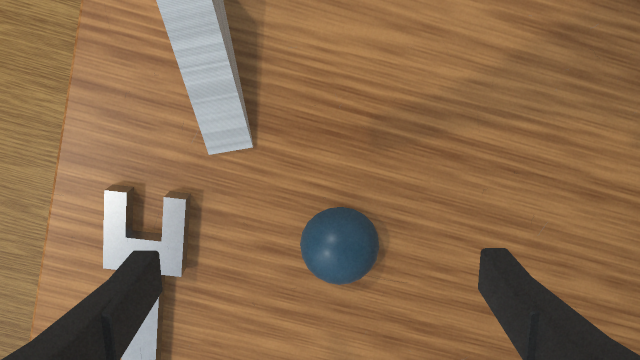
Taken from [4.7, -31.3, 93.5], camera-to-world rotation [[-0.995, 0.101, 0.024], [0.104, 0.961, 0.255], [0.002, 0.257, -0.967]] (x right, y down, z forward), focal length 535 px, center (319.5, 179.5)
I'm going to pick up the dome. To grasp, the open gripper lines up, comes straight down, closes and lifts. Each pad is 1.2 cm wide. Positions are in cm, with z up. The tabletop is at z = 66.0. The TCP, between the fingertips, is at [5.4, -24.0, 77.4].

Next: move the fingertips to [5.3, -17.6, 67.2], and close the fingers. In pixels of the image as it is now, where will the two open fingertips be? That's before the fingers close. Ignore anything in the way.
[237, 300] and [429, 299]

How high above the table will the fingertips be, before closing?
1.2 cm

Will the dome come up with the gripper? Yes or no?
No

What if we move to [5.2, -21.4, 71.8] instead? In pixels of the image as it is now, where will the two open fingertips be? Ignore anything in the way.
[213, 272] and [449, 271]

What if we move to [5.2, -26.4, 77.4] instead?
[153, 201] and [482, 199]

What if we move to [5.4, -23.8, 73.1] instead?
[191, 231] and [448, 229]

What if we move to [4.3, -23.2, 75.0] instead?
[212, 262] and [491, 260]

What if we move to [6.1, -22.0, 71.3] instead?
[193, 256] and [425, 255]
